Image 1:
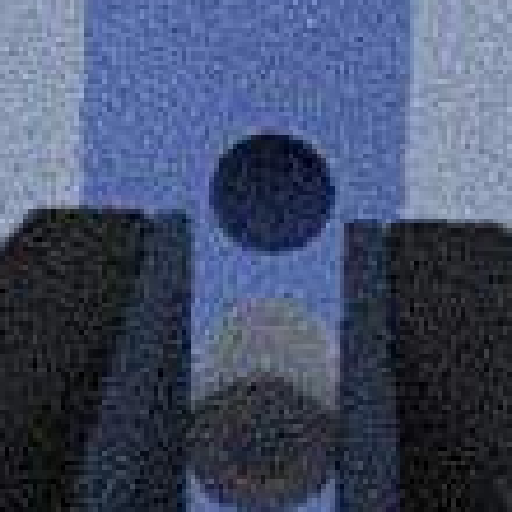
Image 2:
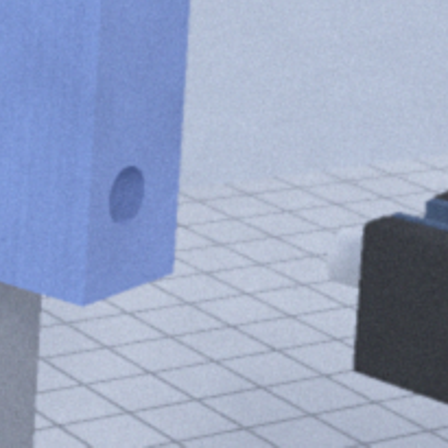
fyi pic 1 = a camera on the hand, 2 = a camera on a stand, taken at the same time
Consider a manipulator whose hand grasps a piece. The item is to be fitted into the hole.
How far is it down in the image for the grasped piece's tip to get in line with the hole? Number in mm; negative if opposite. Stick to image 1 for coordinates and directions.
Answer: 0
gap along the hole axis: 42 mm
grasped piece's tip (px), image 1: (269, 363)
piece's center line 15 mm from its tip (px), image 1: (261, 447)
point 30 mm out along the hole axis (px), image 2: (277, 236)
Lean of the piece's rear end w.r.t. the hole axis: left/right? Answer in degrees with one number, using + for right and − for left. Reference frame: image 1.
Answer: 0
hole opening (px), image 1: (271, 194)
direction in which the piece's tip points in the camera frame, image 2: [-0.78, -0.13, 0.61]
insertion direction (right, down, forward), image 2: [-0.78, -0.13, 0.61]
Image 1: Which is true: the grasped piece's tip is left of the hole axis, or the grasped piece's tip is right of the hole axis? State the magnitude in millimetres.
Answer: right, 1 mm
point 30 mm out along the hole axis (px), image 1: (258, 303)
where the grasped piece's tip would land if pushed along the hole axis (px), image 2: (122, 196)
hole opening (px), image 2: (126, 195)
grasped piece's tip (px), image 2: (341, 255)
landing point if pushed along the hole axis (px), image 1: (285, 195)
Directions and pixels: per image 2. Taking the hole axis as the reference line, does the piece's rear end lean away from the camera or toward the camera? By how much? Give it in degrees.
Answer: 0 deg
